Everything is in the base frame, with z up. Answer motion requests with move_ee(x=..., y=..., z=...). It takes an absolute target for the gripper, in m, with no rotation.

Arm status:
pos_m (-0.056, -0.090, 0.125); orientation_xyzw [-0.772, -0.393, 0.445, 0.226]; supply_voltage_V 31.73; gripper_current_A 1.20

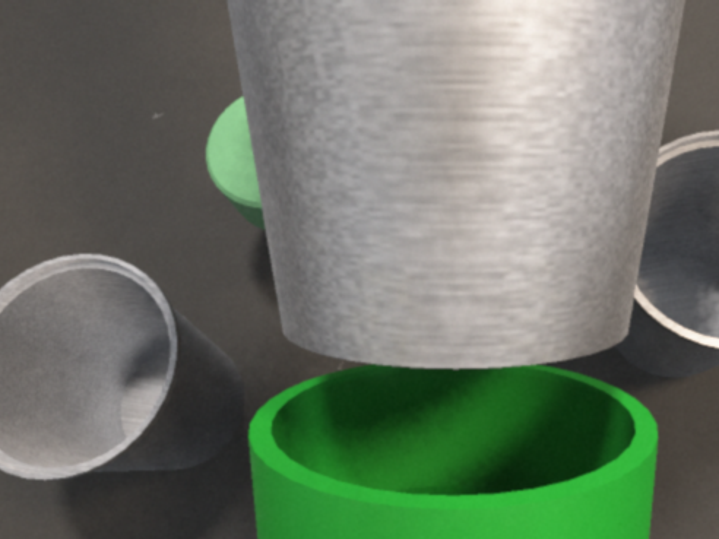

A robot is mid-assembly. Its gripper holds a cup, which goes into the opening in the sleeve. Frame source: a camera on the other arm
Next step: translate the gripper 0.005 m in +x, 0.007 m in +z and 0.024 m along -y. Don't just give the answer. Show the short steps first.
Now at (-0.056, -0.090, 0.125)
Move by (0.005, -0.024, 0.007)
x: -0.056 + 0.005 = -0.051
y: -0.090 - 0.024 = -0.114
z: 0.125 + 0.007 = 0.132
Answer: move_ee(x=-0.051, y=-0.114, z=0.132)
